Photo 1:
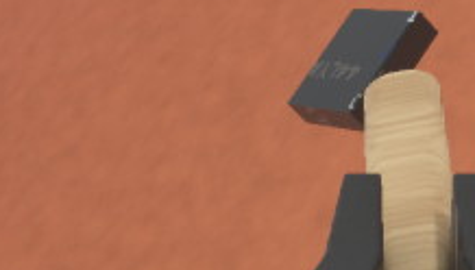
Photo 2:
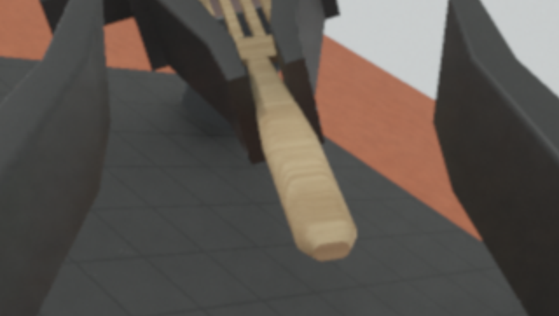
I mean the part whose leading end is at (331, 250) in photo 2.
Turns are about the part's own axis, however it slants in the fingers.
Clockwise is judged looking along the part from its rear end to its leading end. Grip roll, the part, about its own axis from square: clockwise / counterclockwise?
Counterclockwise
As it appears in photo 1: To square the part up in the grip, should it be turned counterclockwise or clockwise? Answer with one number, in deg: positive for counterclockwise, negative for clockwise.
-12
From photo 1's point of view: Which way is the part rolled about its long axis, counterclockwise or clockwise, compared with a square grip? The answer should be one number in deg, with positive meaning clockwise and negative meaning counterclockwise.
-12
